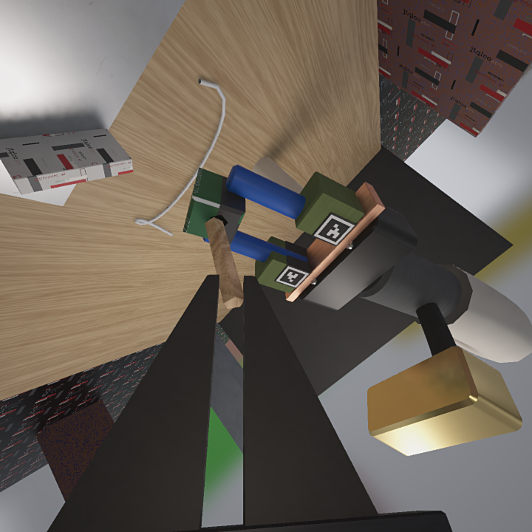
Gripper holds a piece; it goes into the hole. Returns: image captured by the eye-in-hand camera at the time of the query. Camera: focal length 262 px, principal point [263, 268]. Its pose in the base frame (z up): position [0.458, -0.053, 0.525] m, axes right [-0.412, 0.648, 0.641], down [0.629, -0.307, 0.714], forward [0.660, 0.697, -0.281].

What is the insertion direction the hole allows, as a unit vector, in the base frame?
[0.00, 0.66, -0.75]
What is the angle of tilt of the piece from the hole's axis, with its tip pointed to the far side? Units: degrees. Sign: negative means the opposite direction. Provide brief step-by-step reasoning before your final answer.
Tip at [213, 224]
30 mm back along its center line: [226, 272]
If it were straight, that would be at [208, 269]
The difference has a component of 2.0 px to the far side
At about 1.6 px/mm, that's 2.0 / 1.6 = 1.2 mm
Its rear end leans asin(1.2 / 30) = 2° that way, so its tip points to the near side
Answer: -2
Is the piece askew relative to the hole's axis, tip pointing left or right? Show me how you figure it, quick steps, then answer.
Tip at [213, 224]
30 mm back along its center line: [226, 272]
If it were straight, that would be at [208, 269]
The difference has a component of 18.0 px right
At about 2.45 px/mm, that's 18.0 / 2.45 = 7.3 mm
Its rear end leans asin(7.3 / 30) = 14° that way, so its tip points left
Answer: left
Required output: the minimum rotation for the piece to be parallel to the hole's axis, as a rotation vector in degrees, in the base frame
[14, 0, 0]
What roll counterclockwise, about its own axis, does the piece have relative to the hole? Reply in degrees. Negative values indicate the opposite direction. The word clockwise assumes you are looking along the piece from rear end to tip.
17
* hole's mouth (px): [218, 222]
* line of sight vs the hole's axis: 38°
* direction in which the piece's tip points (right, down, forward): [-0.28, -0.77, 0.57]
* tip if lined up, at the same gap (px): [218, 223]
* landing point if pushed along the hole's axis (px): [213, 222]
